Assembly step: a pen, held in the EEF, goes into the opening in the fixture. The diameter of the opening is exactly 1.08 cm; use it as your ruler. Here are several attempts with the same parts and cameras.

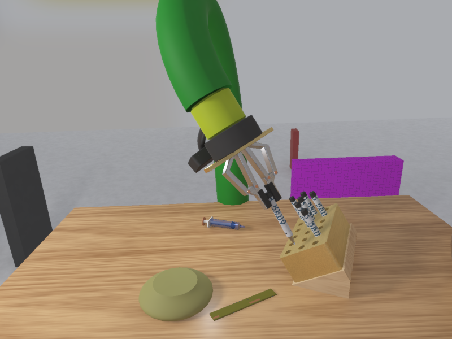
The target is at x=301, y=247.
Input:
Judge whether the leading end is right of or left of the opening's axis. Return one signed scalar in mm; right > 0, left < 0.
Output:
-6

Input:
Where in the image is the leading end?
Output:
x=295, y=244

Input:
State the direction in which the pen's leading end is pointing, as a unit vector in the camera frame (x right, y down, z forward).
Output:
[0.48, 0.87, 0.06]

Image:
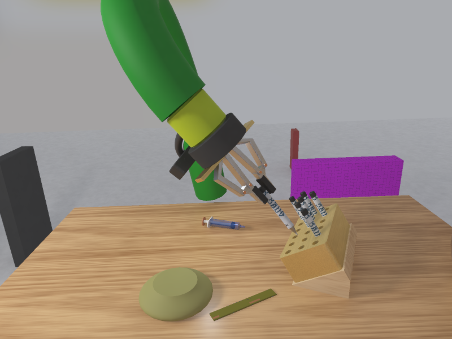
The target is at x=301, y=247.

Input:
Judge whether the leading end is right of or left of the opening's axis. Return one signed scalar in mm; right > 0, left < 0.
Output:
4

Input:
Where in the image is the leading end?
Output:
x=297, y=235

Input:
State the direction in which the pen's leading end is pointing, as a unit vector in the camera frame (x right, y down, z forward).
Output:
[0.62, 0.78, 0.03]

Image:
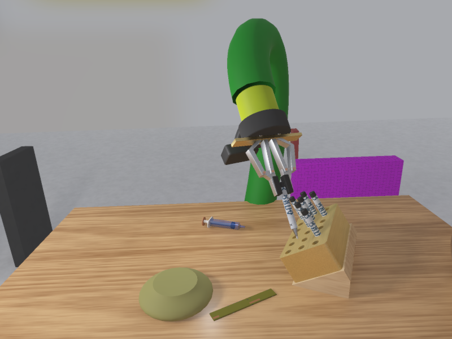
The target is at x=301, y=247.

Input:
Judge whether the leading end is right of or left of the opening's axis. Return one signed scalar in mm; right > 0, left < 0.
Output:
2

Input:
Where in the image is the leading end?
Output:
x=297, y=239

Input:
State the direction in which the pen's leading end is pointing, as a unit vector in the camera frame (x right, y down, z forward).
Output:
[0.23, 0.92, -0.30]

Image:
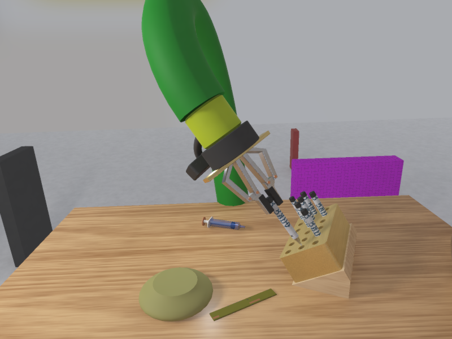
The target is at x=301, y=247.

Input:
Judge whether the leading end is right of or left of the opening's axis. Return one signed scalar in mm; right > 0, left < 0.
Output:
2

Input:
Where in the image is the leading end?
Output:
x=301, y=245

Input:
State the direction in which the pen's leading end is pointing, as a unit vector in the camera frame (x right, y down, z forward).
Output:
[0.58, 0.80, 0.10]
